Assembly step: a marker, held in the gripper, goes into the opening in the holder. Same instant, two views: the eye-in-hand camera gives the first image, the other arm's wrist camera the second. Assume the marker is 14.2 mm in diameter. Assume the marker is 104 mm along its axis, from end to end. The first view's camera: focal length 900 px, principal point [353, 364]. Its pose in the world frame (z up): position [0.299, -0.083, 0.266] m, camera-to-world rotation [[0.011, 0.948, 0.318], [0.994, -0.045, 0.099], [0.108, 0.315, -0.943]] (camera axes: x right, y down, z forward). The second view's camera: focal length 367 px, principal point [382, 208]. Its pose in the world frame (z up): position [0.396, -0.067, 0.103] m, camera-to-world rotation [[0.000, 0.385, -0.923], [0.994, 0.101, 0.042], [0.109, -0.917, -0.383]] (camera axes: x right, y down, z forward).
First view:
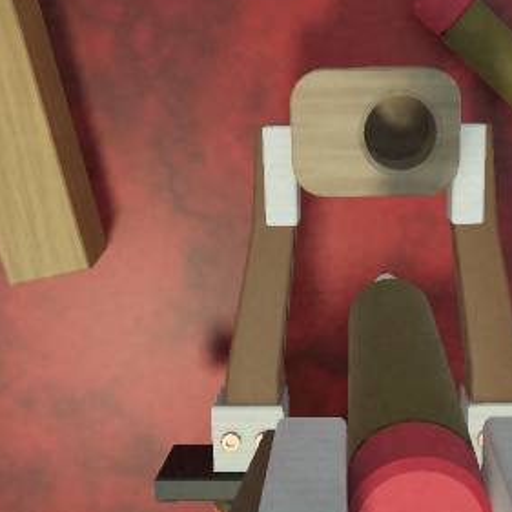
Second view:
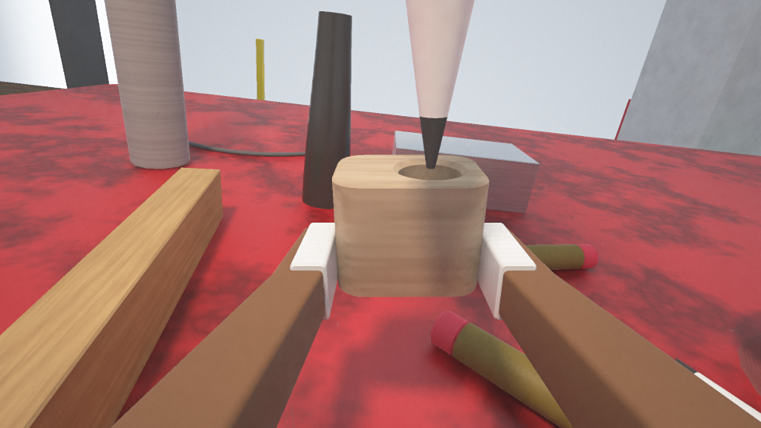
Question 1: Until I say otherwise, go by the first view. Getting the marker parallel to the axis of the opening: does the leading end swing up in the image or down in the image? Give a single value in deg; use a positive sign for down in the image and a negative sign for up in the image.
0.1
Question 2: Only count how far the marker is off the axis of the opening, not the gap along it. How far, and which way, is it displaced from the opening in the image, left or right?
3 mm left
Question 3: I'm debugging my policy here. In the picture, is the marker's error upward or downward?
Downward
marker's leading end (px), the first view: [384, 274]
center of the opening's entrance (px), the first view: [400, 133]
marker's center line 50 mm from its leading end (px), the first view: [395, 350]
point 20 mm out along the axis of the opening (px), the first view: [405, 142]
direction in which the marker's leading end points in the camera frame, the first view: [0.00, -0.33, 0.95]
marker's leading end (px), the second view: [430, 167]
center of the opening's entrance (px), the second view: [429, 168]
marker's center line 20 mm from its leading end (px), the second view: [438, 27]
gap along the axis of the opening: 8 mm
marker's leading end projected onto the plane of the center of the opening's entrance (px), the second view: [428, 216]
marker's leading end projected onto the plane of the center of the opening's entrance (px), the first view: [383, 265]
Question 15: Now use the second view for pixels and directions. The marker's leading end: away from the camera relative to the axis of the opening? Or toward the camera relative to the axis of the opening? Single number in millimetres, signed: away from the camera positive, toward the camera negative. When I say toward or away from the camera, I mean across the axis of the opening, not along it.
-28
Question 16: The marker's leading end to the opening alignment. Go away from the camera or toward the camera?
away
